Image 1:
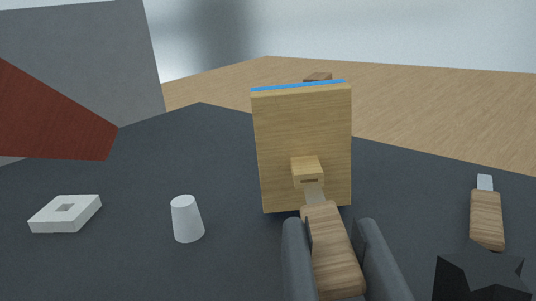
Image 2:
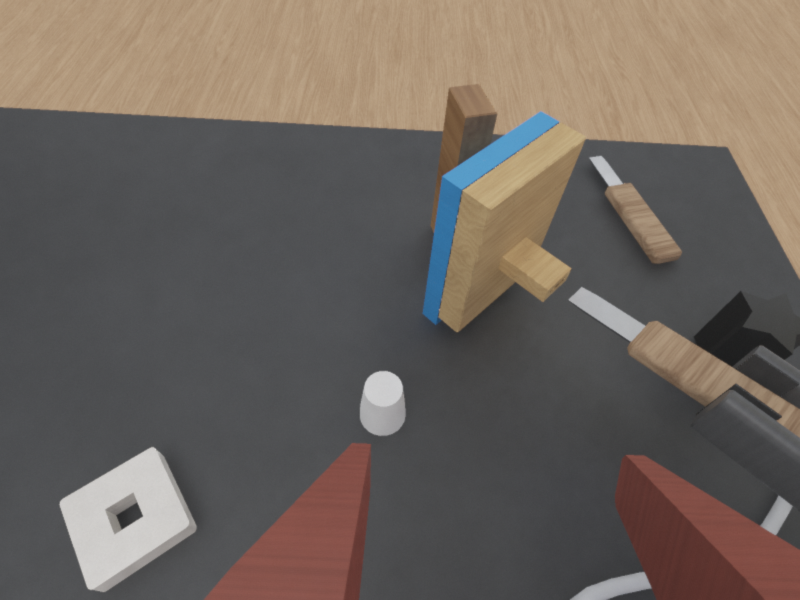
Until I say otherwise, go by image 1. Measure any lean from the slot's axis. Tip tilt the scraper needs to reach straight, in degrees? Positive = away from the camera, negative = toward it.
-7.1°
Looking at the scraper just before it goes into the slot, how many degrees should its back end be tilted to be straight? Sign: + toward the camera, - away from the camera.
-7.1°
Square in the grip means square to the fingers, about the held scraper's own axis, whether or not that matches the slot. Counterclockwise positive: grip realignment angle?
-14.4°
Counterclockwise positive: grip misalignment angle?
+14.4°
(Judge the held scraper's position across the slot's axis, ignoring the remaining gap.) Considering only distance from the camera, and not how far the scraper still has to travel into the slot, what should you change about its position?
Move it farther from the camera
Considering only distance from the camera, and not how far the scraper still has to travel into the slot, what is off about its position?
It is too close to the camera
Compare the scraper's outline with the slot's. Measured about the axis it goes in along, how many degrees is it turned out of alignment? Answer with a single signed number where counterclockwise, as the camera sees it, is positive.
+7.6 degrees
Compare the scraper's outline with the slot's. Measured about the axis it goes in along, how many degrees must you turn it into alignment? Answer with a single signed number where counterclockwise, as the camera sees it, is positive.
-7.6 degrees
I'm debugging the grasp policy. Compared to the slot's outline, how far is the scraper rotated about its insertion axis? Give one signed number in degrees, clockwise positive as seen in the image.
-7.6°
